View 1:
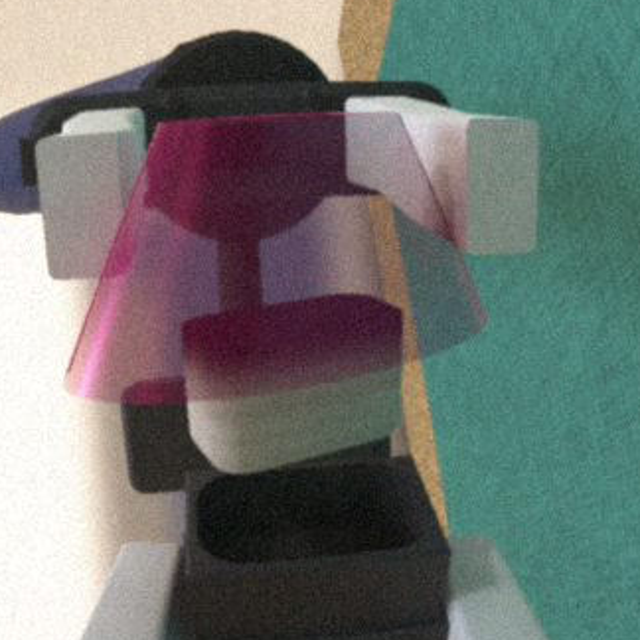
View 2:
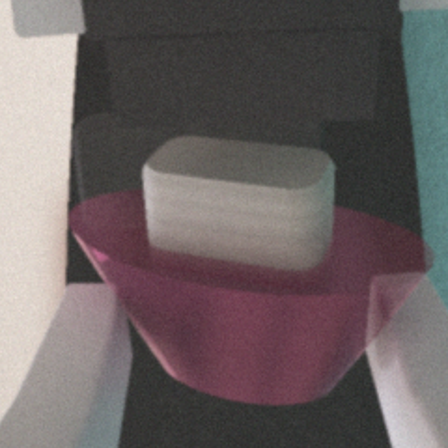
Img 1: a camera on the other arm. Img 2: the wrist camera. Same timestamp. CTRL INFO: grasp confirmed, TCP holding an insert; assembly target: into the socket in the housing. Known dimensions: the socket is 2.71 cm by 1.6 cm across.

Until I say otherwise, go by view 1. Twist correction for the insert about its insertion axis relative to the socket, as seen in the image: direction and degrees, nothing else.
clockwise 19°
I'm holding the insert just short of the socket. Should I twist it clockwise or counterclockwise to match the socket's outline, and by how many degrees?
Clockwise, 19 degrees.
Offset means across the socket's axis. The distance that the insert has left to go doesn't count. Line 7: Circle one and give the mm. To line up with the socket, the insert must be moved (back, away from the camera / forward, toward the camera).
Forward, toward the camera, 3.8 mm
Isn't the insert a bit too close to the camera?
No
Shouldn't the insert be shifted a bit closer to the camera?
Yes
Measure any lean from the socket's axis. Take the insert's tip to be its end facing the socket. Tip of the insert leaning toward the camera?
Yes
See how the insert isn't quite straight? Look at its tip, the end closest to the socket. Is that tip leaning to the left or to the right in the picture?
Right
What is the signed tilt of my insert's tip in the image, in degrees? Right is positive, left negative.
2°
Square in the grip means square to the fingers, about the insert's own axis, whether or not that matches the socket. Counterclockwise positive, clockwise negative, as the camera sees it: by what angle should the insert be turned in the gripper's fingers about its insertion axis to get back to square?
-19°
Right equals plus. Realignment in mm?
1.6 mm
